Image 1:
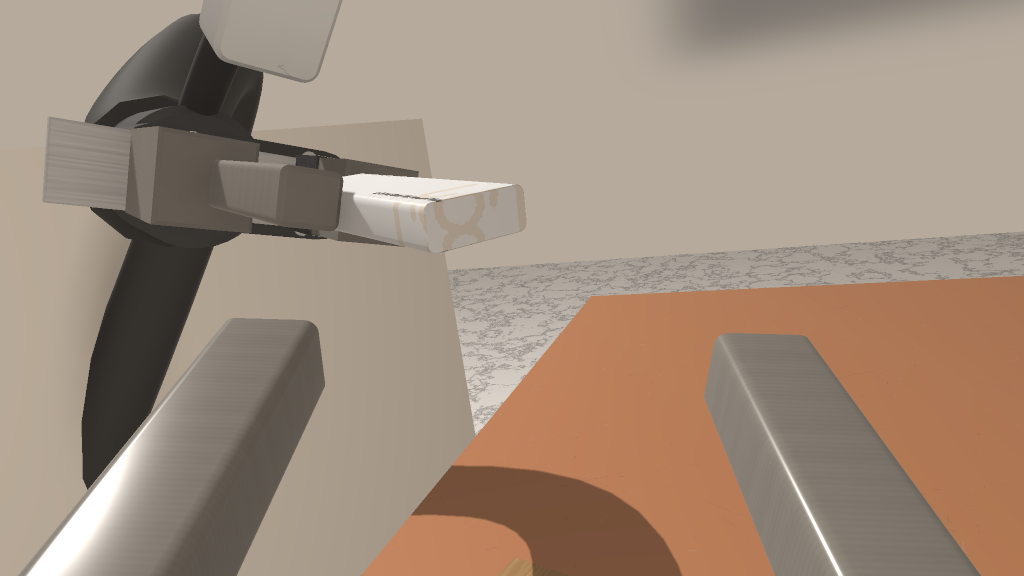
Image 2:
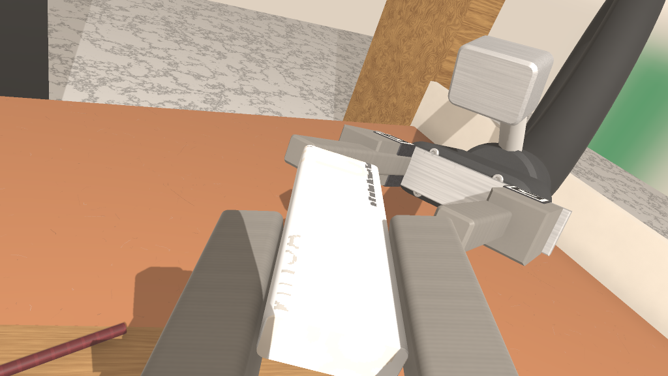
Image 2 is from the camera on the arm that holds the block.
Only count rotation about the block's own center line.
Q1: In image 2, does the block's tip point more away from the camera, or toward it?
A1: Away
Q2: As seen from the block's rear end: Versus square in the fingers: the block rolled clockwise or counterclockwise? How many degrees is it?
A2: Clockwise, 17°
